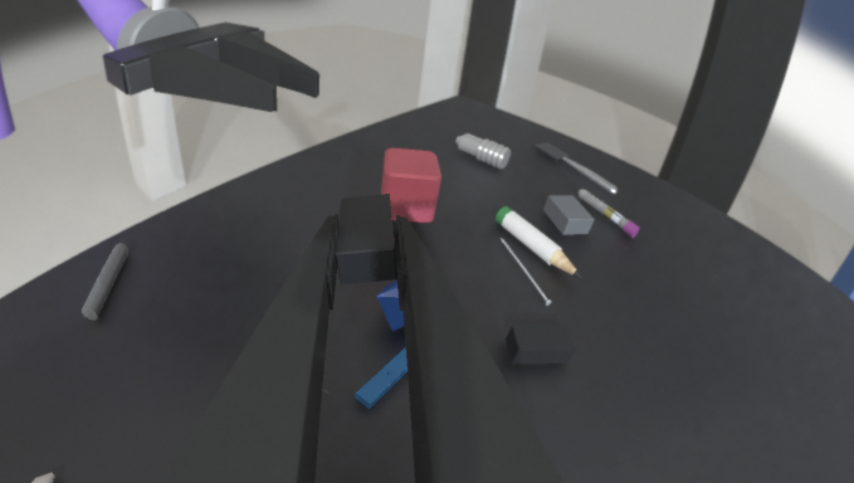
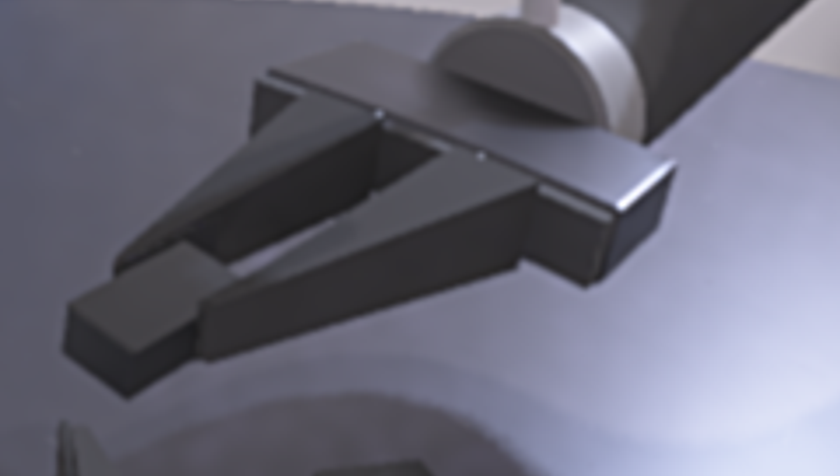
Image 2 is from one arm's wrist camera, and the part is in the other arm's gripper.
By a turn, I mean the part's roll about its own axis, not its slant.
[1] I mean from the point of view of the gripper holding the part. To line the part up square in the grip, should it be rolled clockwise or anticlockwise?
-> clockwise
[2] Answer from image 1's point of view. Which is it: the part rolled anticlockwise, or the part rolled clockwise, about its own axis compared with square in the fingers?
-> anticlockwise
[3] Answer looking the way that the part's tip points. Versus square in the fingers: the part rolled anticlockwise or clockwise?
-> anticlockwise
